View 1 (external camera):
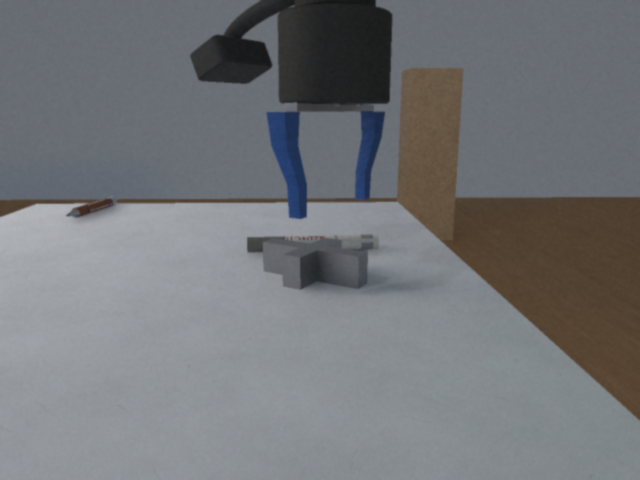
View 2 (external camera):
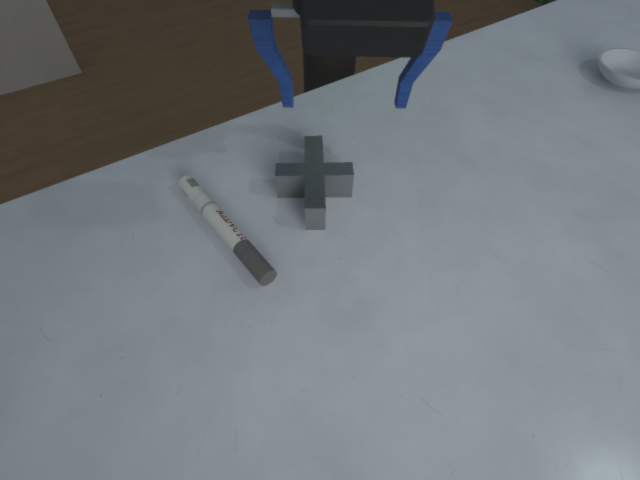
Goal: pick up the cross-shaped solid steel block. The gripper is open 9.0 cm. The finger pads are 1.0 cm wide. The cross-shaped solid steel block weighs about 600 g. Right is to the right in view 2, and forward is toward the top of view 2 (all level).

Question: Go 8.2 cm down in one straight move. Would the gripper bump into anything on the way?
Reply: Yes
